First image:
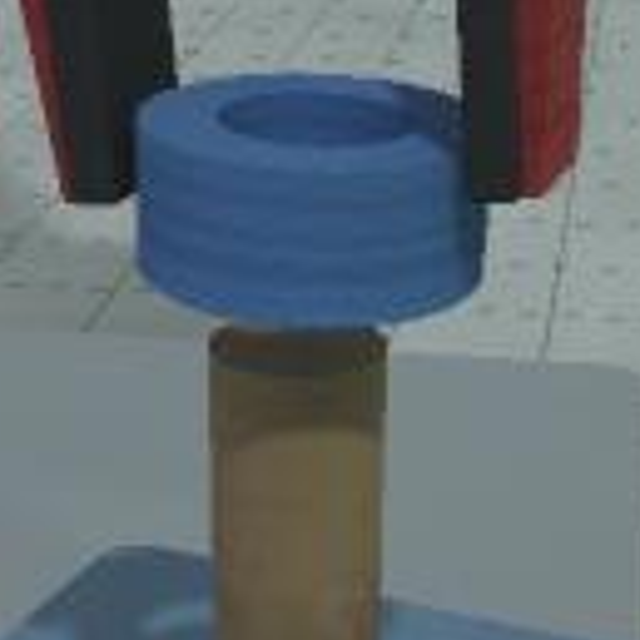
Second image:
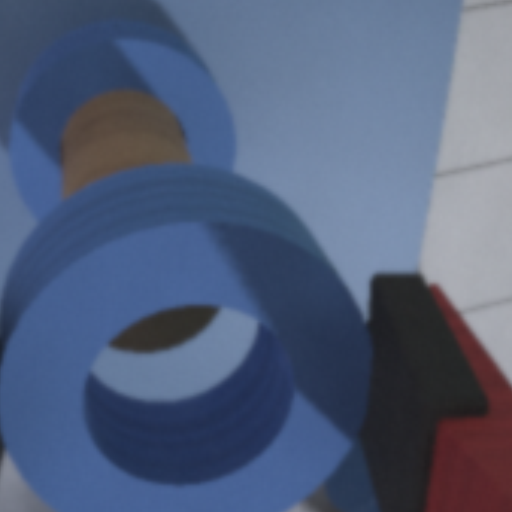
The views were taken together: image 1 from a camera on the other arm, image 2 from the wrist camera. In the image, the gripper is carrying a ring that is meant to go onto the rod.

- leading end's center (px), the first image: [309, 266]
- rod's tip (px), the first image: [297, 343]
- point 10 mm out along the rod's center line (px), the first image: [297, 251]
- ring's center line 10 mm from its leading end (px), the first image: [313, 170]
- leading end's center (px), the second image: [167, 322]
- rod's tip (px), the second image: [146, 280]
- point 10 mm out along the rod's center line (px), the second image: [154, 323]
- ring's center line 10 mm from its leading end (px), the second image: [181, 371]
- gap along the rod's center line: 8.8 mm
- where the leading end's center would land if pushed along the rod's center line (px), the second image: [159, 284]
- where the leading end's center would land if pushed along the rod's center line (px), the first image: [309, 347]

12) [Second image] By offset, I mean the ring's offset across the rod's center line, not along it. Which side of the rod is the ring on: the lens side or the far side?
the far side

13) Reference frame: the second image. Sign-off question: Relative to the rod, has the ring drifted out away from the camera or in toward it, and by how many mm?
Out away from the camera, 0.8 mm

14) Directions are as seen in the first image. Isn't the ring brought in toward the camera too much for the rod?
Yes

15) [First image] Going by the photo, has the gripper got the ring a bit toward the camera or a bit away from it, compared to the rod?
A bit toward the camera, 1.0 mm.
